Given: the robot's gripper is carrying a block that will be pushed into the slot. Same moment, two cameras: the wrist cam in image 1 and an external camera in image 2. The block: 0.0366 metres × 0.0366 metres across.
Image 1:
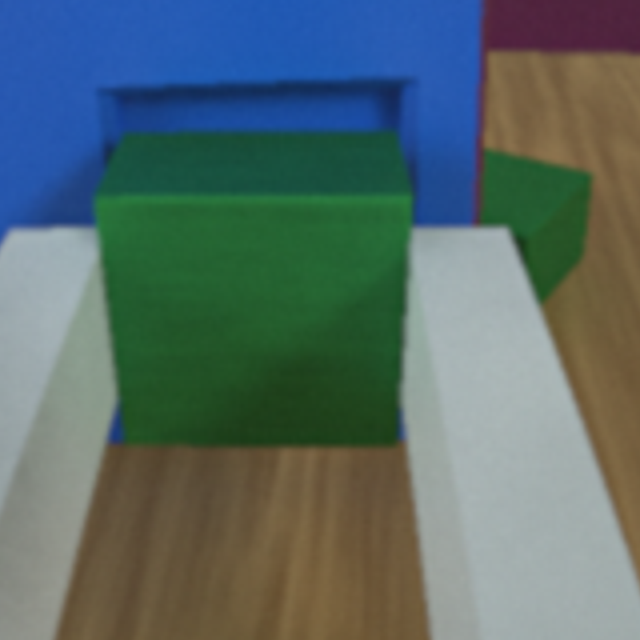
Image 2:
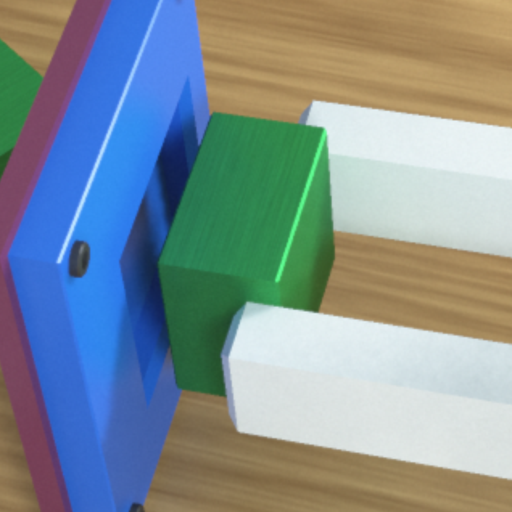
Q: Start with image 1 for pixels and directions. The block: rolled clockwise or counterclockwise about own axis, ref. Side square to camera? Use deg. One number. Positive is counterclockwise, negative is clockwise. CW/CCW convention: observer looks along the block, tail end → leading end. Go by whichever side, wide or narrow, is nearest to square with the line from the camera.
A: 6
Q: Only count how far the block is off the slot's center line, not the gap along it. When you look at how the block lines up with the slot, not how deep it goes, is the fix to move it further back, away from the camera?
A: No
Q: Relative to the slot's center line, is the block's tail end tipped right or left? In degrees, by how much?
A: 0°
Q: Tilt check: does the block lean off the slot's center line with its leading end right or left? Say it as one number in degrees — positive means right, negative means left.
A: 0
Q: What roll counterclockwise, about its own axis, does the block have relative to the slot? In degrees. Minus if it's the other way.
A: -1
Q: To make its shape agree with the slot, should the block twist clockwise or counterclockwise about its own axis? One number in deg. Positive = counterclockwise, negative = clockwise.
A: 1
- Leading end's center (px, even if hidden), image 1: [262, 250]
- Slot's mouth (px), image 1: [263, 227]
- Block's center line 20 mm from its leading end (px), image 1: [256, 326]
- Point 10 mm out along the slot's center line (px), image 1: [260, 260]
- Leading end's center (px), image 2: [193, 250]
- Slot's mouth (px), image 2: [167, 243]
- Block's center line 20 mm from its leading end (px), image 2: [299, 267]
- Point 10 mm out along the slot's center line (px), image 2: [220, 251]
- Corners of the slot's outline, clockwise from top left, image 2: [186, 89], [206, 228], [149, 394], [123, 259]
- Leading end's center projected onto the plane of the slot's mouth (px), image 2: [168, 247]
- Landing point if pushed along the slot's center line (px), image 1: [264, 234]
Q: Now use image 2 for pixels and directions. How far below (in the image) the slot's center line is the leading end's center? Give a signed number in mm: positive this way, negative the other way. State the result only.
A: 0.7
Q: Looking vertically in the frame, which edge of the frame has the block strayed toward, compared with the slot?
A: The bottom edge
